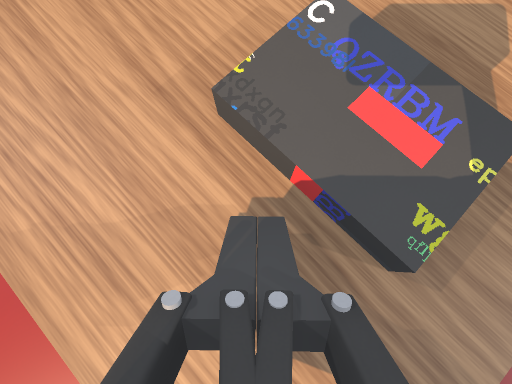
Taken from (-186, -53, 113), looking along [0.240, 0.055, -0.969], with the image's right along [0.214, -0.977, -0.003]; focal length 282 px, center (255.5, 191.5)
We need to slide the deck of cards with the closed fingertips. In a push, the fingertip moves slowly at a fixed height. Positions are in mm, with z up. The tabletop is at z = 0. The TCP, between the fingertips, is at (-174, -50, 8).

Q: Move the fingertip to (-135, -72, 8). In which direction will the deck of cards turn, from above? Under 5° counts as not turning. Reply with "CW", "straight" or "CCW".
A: straight

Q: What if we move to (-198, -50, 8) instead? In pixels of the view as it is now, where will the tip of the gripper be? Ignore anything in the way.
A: (242, 296)
